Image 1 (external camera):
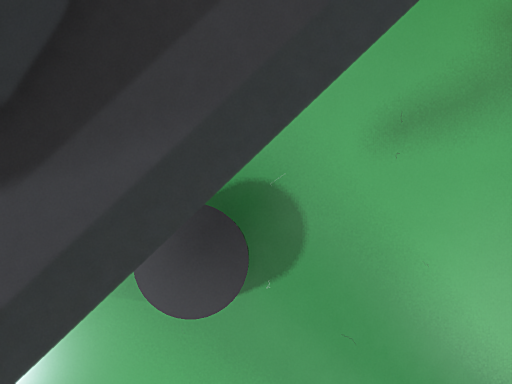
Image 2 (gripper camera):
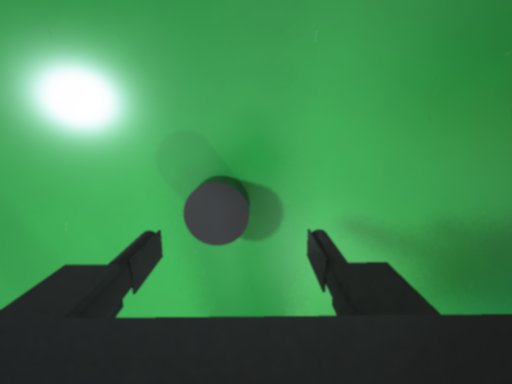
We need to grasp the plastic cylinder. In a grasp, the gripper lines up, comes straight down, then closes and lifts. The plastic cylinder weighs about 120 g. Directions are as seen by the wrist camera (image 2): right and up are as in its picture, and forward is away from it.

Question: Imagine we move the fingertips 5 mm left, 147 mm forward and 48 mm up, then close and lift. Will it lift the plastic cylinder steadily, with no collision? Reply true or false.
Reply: false

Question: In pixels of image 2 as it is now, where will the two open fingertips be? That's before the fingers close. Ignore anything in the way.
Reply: (204, 170) and (276, 170)

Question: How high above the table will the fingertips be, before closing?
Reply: 11 mm
